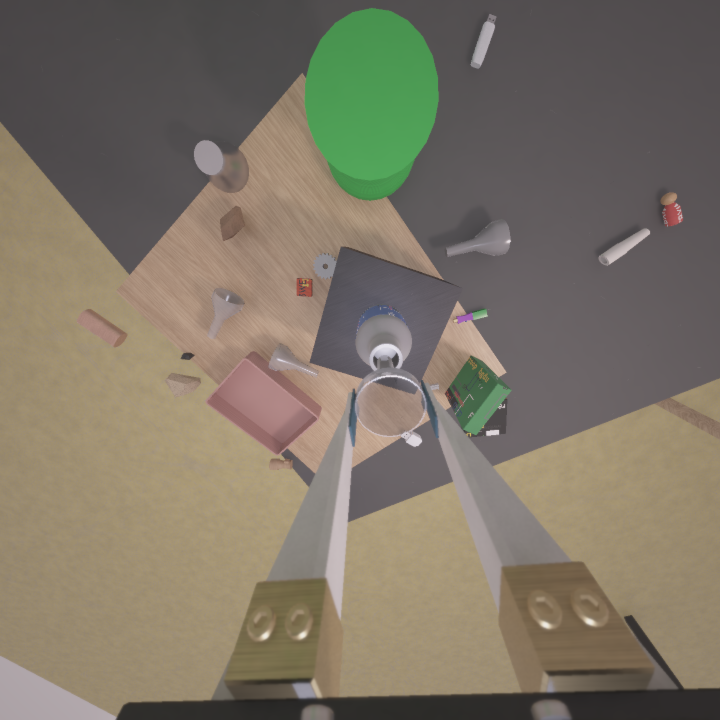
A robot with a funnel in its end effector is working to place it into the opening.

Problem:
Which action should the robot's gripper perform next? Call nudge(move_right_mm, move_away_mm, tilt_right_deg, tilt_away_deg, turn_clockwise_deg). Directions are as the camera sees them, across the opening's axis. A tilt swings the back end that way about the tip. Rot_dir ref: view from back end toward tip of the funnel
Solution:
nudge(1.2, -1.2, 0, 0, 0)

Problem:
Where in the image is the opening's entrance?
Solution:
(386, 359)

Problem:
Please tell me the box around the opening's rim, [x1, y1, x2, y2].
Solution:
[372, 347, 399, 371]

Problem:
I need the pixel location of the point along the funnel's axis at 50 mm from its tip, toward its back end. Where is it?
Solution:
(388, 394)

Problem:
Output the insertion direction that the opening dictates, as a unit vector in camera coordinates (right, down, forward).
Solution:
[0.03, -0.37, 0.93]

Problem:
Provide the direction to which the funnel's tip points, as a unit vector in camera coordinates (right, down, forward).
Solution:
[0.03, -0.37, 0.93]

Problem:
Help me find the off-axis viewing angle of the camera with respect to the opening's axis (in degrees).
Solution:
22.2 deg

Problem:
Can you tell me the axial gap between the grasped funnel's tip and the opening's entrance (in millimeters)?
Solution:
0.2 mm

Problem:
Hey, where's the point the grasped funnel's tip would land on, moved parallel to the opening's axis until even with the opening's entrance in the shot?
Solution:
(384, 361)
